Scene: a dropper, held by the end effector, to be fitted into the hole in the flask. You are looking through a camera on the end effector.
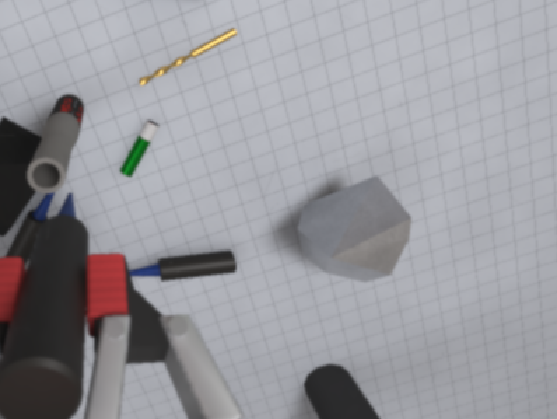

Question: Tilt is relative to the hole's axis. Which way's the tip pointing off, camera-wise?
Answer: Away from the camera.
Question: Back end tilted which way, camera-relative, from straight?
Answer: Toward the camera.
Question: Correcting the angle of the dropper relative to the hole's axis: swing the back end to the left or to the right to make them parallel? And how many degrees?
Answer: 0 deg
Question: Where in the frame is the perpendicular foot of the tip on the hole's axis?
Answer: (45, 179)
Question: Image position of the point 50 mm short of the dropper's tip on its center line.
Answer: (59, 263)
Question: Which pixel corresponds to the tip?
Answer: (70, 194)
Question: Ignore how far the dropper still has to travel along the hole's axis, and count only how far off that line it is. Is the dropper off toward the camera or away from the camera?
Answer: away from the camera
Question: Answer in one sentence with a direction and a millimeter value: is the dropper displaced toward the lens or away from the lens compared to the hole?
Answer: It is displaced 4.4 mm away from the lens.
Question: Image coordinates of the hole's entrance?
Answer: (46, 175)
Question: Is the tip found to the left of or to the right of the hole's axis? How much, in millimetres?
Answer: Right, 11.8 mm
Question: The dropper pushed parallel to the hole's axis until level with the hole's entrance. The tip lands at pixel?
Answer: (70, 191)
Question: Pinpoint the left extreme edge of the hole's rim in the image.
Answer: (32, 172)
